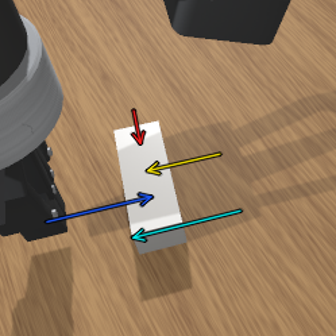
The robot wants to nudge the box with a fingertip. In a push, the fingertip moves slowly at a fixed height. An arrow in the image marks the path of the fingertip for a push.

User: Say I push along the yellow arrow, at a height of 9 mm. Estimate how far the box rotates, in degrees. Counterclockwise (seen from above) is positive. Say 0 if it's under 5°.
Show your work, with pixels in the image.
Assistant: The push goes from (220, 154) to (147, 170).
In the image, it goes mostly left.
The center of mass is at (149, 184).
The push's line passes above the center of mass.
Pushing left, above the center of mass, turns it counterclockwise.
Answer: 17
